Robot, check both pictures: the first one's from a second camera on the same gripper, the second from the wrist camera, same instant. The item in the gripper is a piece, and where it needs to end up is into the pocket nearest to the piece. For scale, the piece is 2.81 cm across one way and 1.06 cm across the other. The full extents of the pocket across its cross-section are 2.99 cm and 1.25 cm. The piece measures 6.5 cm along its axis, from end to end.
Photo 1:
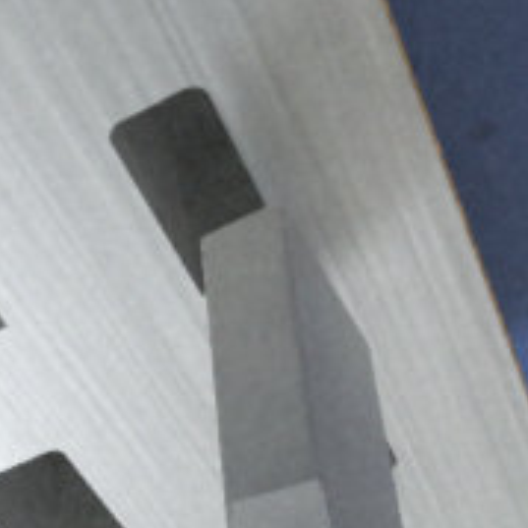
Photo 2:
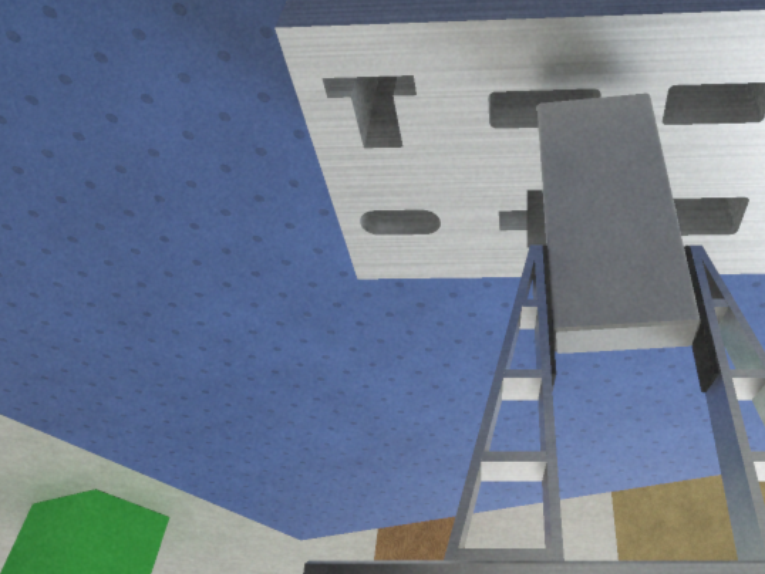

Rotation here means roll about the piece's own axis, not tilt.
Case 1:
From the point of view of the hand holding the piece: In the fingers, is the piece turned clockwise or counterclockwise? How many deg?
7 deg counterclockwise
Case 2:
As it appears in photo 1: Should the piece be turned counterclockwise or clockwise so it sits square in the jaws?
clockwise
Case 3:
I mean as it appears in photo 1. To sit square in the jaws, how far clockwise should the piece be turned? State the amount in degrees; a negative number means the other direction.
+7
